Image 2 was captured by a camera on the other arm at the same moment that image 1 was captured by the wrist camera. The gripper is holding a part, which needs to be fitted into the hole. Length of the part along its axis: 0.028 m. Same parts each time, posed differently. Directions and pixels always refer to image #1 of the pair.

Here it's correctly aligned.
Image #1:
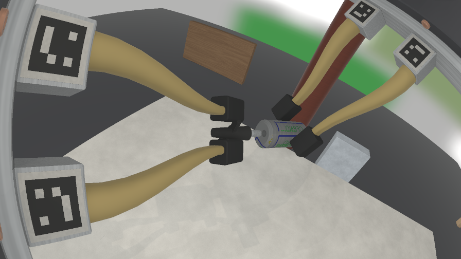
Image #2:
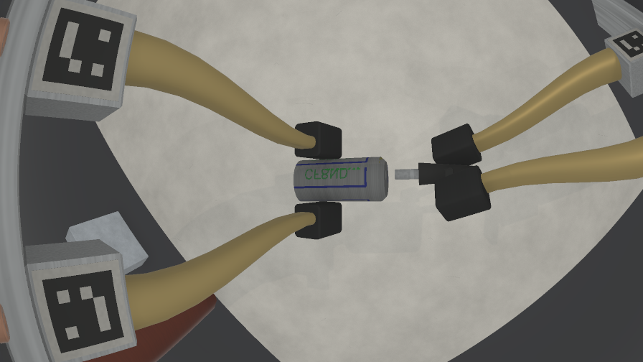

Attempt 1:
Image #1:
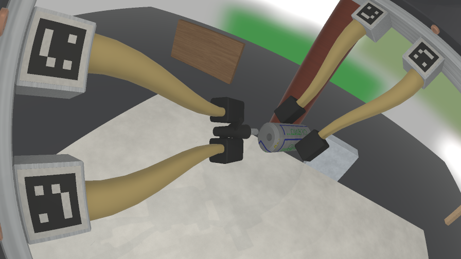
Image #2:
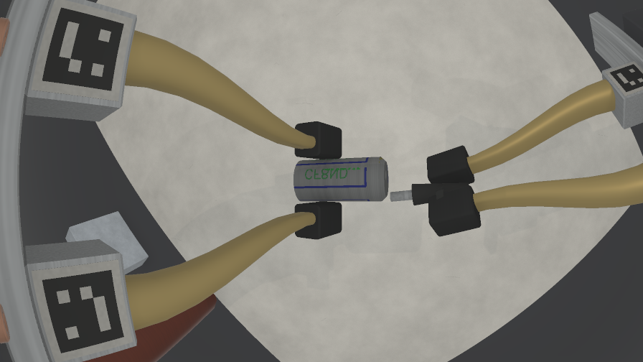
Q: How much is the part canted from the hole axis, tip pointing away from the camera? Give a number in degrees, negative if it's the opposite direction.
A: +7
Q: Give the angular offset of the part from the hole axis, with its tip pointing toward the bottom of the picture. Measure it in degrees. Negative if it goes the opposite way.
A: -1
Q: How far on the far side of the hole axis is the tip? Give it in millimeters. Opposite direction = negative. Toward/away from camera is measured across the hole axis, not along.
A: +9
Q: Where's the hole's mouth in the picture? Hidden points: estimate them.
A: [269, 137]
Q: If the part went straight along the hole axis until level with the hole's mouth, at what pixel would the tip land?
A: [257, 131]

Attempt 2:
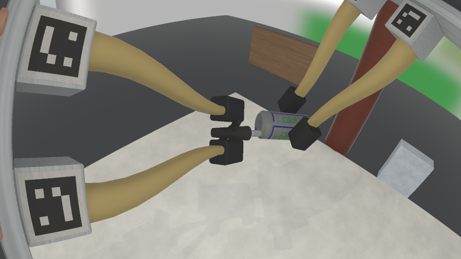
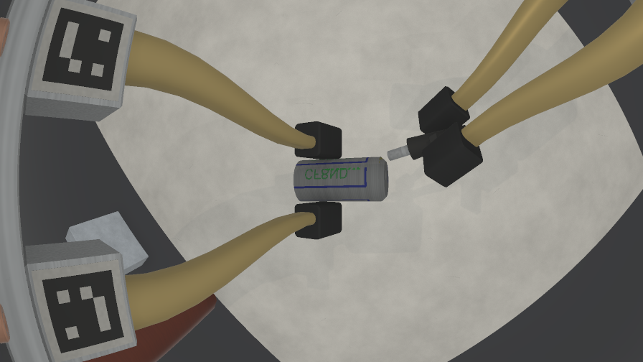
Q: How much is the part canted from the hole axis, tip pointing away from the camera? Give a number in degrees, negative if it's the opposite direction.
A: +19
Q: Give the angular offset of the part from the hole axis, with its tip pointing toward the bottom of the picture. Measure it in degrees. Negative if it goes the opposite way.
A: -1
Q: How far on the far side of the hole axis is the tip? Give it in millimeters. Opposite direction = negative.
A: -4
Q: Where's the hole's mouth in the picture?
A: [259, 123]
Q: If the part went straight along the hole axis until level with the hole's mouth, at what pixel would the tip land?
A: [261, 133]

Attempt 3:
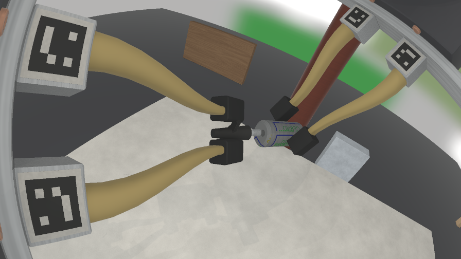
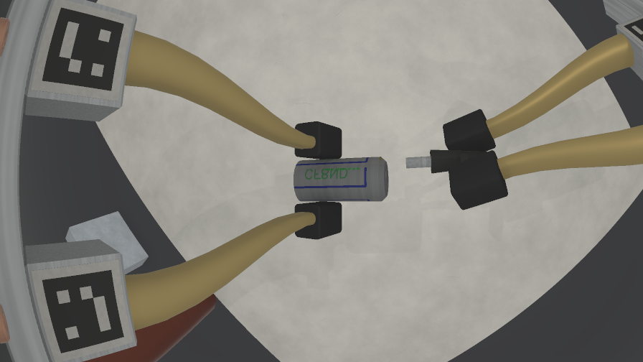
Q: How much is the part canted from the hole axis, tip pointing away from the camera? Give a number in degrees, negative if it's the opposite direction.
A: 0
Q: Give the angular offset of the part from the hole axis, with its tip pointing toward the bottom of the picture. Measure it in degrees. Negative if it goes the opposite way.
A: -2
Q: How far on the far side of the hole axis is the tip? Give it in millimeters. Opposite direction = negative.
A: -6
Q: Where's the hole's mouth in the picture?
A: [262, 133]
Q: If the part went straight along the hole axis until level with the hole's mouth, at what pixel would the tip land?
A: [269, 132]

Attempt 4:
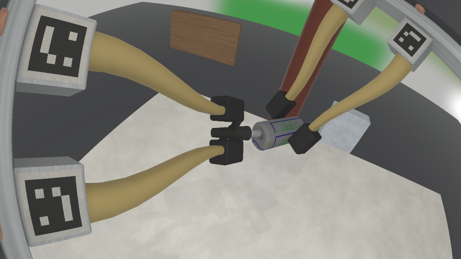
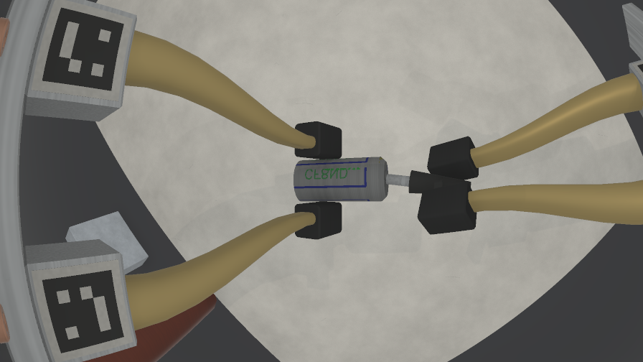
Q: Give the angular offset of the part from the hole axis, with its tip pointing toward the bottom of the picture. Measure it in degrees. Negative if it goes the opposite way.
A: +10
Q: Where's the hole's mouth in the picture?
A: [260, 136]
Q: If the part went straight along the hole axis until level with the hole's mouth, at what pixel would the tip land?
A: [260, 133]

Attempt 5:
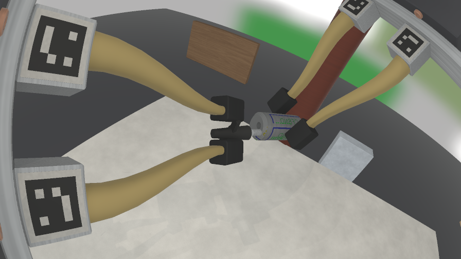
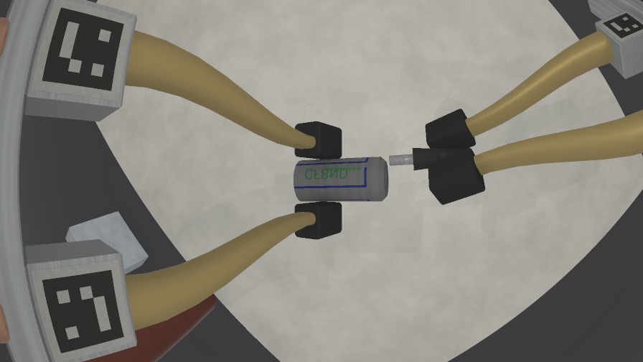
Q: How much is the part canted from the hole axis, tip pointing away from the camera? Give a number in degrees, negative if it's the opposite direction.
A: 0
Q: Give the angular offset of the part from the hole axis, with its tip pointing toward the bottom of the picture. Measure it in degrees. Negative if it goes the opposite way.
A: -2
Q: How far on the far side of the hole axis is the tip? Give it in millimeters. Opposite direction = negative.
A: -3
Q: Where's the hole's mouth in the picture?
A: [258, 125]
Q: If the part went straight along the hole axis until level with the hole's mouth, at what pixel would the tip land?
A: [261, 132]
